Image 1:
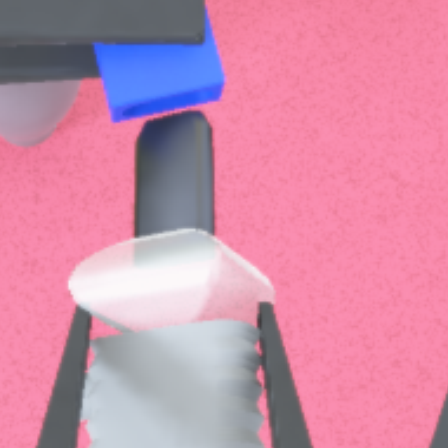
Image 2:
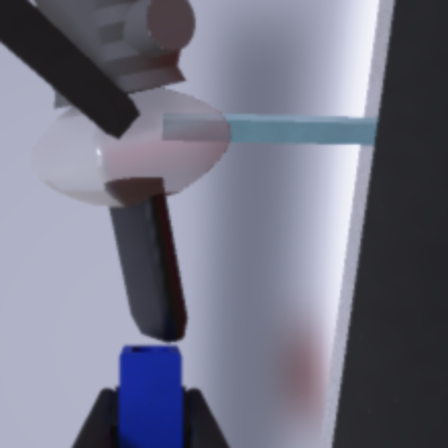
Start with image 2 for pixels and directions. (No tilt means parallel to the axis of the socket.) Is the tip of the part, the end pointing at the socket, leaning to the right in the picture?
Yes

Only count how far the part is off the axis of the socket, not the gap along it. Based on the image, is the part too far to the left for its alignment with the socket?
No

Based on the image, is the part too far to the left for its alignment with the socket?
No

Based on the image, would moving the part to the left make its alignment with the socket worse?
No

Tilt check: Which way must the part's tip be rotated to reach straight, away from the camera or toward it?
The tip must be rotated 14° toward the camera.
